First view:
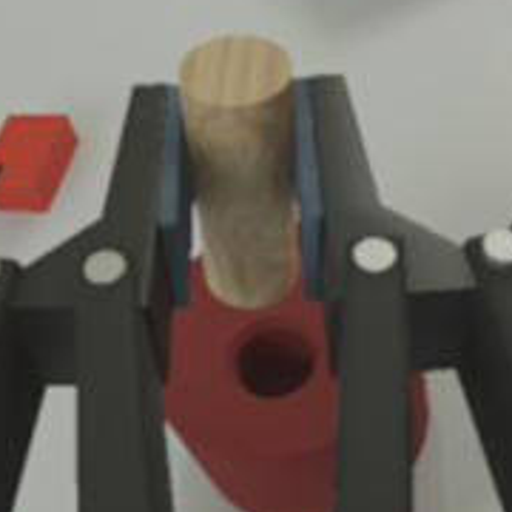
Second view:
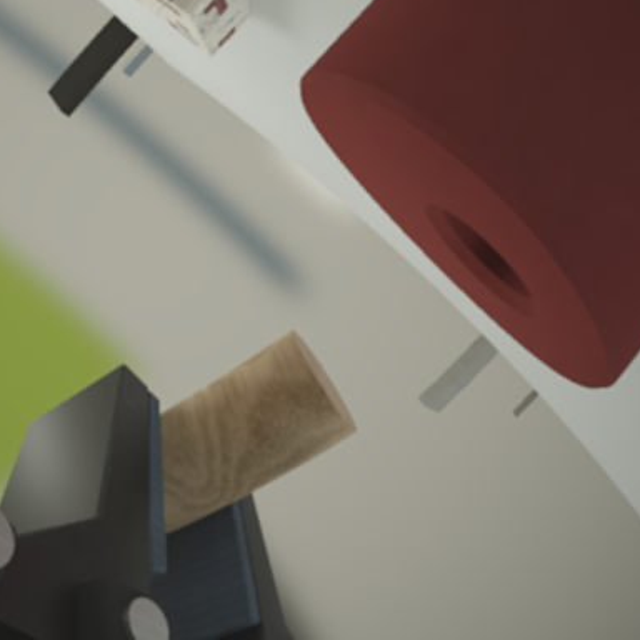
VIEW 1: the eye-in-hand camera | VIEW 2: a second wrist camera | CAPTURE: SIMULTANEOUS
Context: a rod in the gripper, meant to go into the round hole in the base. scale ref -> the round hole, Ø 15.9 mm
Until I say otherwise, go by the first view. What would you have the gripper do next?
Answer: Swing the rod's rear end 10° to the left, pivoting on its tip. Move the rod 2 mm to the left and 3 mm nearer to the camera. Then slide it straight in.
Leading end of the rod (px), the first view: x=251, y=271
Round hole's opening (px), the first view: x=273, y=358
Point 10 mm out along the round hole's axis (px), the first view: x=262, y=332
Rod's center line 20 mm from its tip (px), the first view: x=244, y=191
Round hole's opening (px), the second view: x=480, y=262
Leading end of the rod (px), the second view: x=325, y=380
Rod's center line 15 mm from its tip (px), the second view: x=227, y=440
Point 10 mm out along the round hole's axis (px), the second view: x=424, y=323
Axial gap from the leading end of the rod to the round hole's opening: 24 mm
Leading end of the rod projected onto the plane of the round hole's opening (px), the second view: x=458, y=244
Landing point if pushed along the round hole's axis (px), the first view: x=278, y=340

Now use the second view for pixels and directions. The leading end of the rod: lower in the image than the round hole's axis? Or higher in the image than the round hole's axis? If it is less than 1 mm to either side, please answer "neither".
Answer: Higher

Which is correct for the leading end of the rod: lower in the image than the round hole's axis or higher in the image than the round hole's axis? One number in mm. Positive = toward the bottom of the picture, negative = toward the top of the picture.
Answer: -4
